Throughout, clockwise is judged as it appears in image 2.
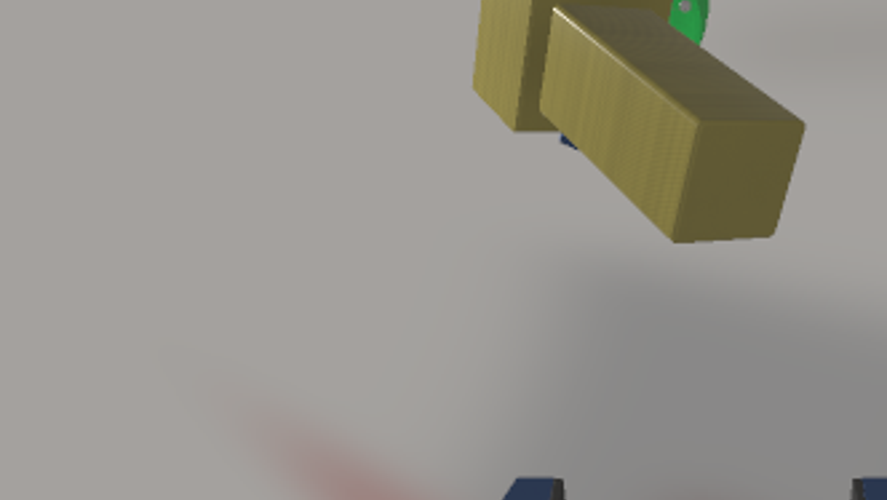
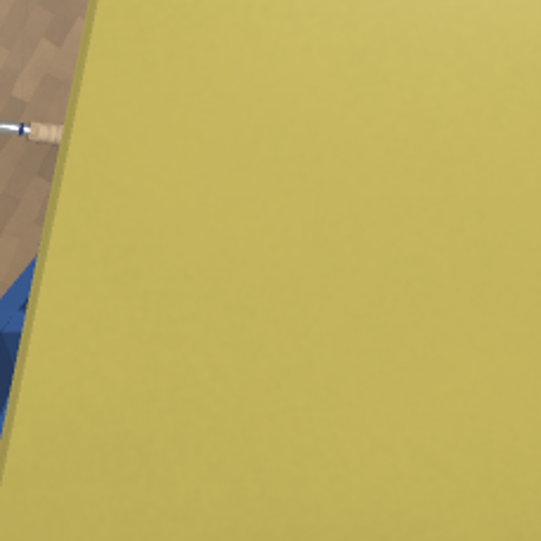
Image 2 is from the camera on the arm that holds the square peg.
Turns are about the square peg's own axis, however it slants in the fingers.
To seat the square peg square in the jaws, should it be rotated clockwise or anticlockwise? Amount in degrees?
Anticlockwise, 12.1°
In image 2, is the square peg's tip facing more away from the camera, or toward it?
Away
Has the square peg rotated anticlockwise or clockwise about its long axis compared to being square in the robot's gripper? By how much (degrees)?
Clockwise, 12.1°
